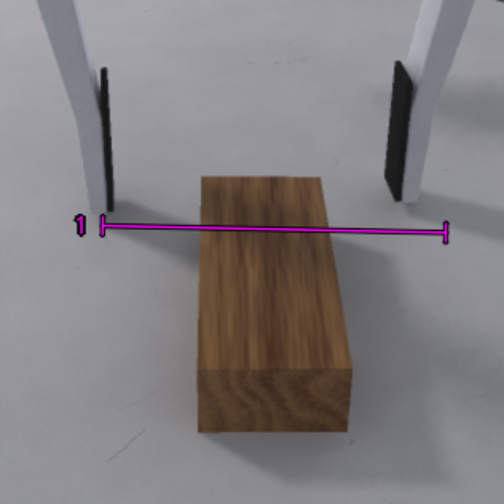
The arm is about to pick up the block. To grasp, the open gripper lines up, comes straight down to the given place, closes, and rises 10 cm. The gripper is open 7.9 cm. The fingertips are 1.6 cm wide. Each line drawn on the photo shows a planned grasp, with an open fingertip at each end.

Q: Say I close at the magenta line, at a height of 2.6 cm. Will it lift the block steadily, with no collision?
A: No.
